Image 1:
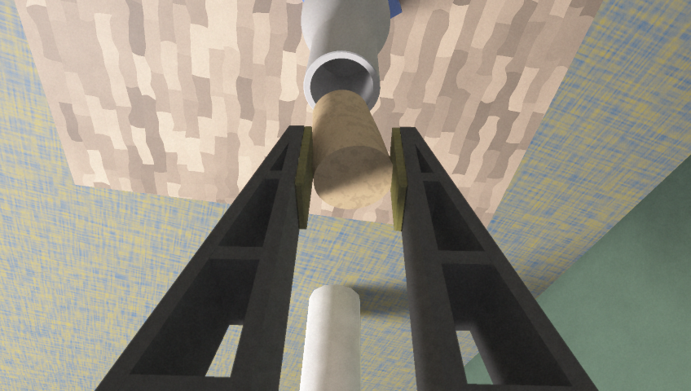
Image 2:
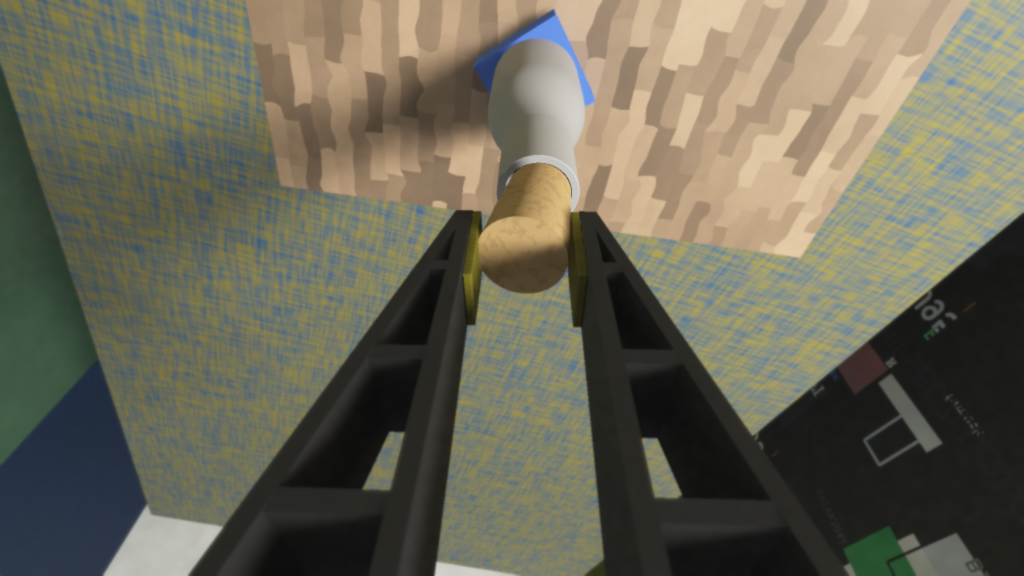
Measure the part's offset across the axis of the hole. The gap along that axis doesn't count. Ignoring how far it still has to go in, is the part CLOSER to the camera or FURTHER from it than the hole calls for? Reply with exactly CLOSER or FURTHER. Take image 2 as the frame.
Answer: CLOSER
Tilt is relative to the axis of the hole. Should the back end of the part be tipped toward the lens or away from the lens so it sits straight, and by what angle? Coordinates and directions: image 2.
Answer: Away from the lens, 2°
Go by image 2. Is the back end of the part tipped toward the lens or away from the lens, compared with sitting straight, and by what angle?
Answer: Toward the lens, 2°
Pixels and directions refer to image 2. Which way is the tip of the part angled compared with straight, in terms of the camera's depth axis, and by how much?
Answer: Away from the camera, 2°
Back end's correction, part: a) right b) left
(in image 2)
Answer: a
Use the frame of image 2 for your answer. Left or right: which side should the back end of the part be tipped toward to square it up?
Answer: Right
